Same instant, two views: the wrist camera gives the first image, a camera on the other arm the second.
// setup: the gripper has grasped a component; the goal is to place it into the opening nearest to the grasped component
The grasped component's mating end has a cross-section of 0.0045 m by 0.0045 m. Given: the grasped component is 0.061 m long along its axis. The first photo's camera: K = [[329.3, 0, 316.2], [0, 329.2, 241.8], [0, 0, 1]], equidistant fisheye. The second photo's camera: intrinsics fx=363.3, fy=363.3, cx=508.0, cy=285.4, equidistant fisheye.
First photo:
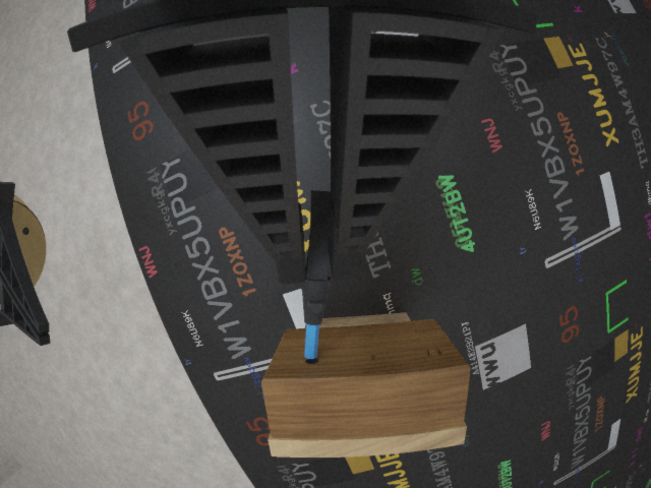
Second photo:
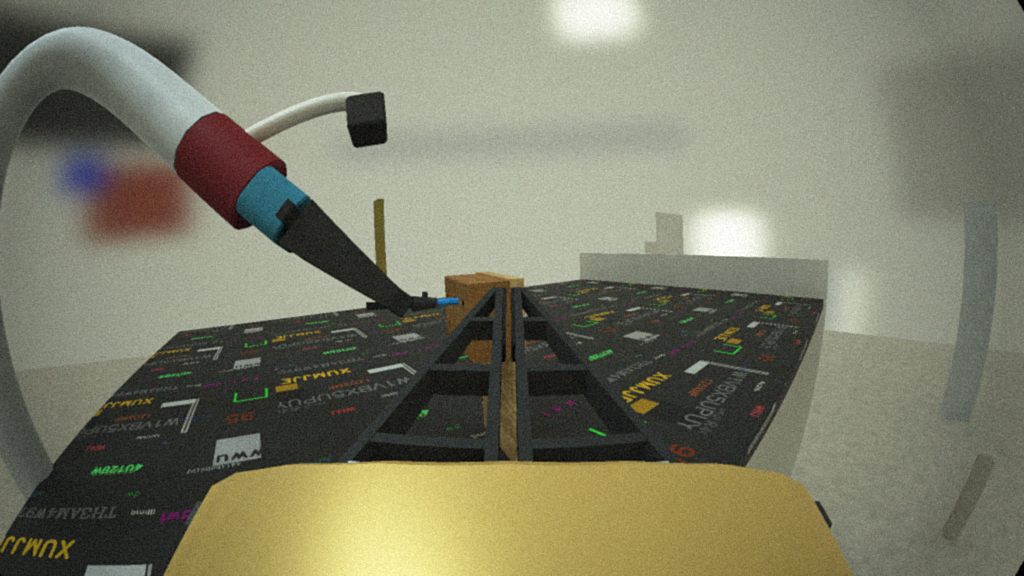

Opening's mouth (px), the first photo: (312, 360)
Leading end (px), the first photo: (310, 356)
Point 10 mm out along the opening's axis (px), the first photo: (310, 337)
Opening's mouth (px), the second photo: (463, 303)
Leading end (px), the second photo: (458, 301)
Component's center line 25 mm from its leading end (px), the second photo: (420, 303)
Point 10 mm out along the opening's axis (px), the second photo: (448, 305)
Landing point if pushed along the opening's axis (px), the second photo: (462, 300)
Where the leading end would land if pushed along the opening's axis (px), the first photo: (311, 363)
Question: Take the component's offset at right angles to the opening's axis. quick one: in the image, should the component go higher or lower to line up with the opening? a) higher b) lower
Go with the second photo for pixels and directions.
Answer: b
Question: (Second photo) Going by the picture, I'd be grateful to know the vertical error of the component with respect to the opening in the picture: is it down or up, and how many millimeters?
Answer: Up, 2 mm
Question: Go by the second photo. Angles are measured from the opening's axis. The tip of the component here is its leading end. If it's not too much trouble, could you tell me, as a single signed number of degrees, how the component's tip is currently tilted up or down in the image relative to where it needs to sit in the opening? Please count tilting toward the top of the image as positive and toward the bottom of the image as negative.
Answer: -2°
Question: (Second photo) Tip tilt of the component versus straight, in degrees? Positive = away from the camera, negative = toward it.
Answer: -8°
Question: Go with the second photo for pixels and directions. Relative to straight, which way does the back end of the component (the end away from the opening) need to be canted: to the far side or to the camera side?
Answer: Camera side
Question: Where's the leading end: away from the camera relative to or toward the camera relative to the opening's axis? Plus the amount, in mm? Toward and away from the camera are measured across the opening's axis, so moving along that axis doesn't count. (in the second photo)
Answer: 0 mm
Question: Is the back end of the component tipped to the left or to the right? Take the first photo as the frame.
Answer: right
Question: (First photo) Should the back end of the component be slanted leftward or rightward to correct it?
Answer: It should be slanted leftward.
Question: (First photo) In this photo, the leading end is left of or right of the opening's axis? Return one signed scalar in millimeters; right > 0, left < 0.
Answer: 0
